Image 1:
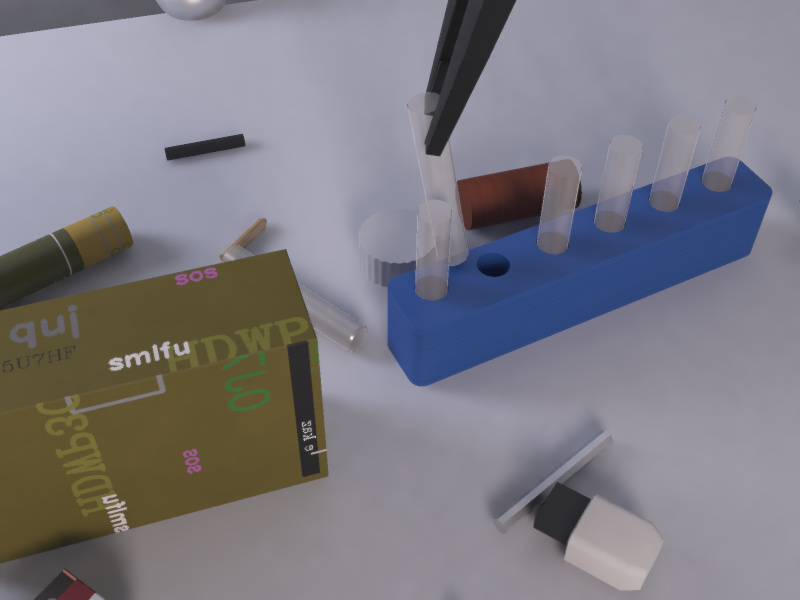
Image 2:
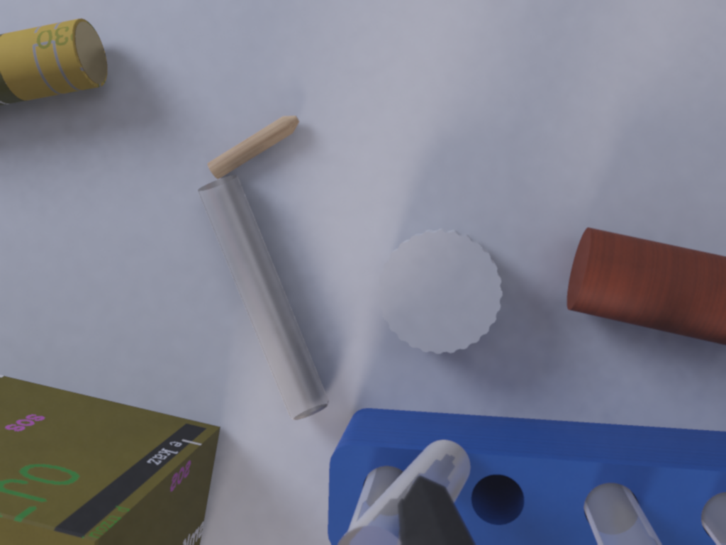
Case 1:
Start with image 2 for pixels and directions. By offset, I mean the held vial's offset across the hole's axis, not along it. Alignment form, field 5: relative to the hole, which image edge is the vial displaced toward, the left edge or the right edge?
Left edge
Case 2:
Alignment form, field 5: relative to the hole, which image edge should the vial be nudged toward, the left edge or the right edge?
Right edge
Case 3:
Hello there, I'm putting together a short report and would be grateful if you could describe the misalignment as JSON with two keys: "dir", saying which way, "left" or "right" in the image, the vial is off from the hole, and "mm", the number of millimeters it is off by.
{"dir": "left", "mm": 14}
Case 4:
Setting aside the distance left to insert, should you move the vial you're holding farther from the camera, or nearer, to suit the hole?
Farther
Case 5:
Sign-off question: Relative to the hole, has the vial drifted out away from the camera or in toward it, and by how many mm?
In toward the camera, 11 mm
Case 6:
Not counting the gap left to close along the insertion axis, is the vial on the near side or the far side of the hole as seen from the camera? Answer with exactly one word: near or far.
near
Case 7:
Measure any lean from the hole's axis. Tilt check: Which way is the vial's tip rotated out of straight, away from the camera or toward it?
The tip is rotated 7° away from the camera.
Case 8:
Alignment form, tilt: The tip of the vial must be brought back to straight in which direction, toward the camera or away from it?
The tip must be brought back 7° toward the camera.
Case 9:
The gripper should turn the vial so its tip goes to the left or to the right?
So the tip goes to the left.
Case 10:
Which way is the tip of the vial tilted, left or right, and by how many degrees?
Right, 7 degrees
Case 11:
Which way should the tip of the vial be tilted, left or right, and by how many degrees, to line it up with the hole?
Left, 7 degrees
